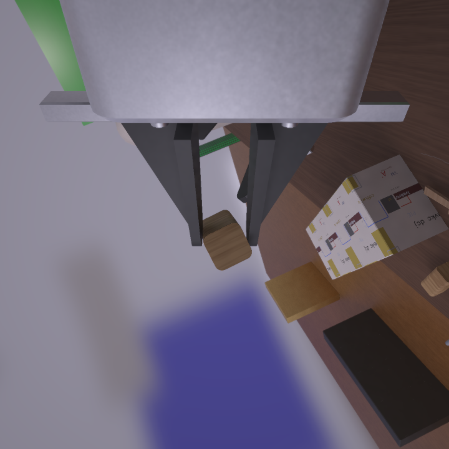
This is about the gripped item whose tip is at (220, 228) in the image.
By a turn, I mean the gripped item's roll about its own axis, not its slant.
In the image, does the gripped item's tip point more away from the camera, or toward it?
away

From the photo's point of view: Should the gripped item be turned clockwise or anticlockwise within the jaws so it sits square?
clockwise

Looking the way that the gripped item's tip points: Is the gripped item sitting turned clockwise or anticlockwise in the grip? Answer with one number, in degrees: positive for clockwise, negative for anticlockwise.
-26
